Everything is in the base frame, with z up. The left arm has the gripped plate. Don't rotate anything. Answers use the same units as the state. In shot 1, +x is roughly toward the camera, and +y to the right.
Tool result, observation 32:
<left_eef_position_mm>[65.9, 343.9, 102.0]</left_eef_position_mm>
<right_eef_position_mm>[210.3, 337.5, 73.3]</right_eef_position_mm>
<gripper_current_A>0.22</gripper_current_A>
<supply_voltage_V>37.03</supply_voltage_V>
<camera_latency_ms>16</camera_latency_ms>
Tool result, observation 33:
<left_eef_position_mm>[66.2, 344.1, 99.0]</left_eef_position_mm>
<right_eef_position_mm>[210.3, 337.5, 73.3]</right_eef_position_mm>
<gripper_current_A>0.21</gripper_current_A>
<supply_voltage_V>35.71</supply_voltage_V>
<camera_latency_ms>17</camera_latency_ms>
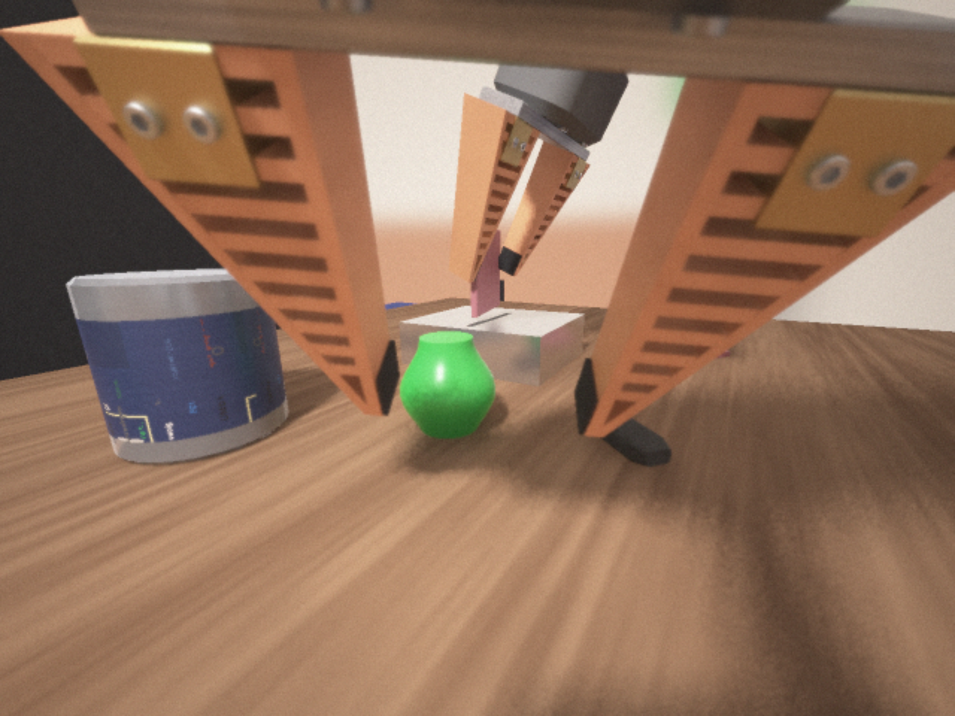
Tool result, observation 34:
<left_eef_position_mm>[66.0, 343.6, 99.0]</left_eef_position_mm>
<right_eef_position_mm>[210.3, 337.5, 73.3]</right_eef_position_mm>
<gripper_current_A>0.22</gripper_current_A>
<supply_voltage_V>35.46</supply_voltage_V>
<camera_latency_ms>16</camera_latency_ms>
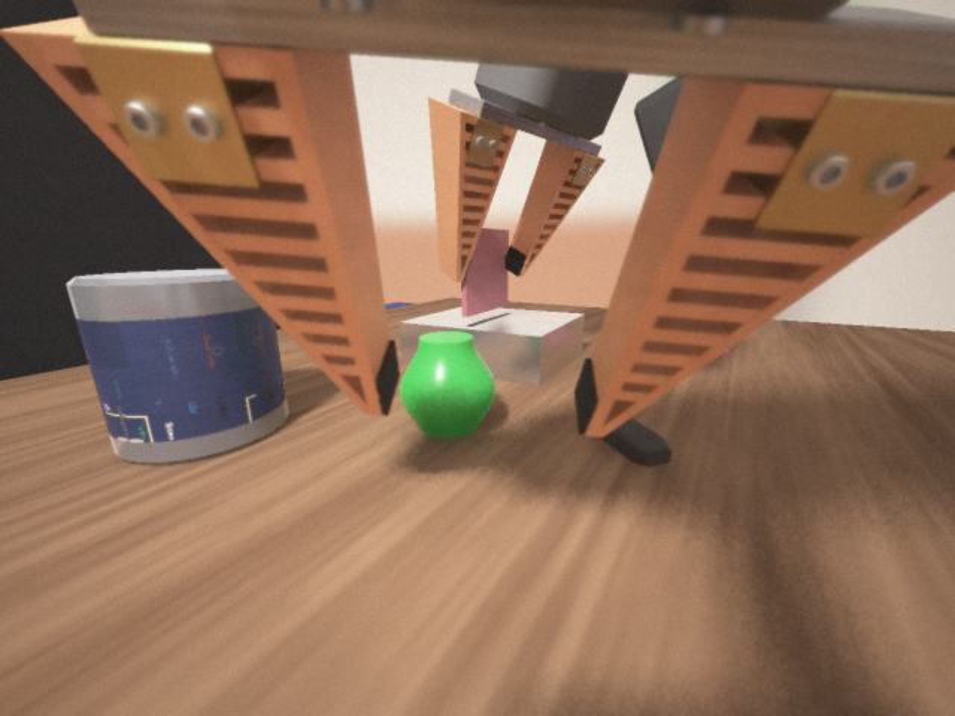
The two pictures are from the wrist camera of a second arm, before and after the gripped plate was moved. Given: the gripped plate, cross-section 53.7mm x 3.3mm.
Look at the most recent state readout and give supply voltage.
35.46 V

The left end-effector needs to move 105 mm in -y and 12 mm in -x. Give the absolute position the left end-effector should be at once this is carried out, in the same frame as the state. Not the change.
[54.0, 238.6, 99.0]

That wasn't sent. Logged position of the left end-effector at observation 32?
[65.9, 343.9, 102.0]

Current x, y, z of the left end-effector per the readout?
[66.0, 343.6, 99.0]
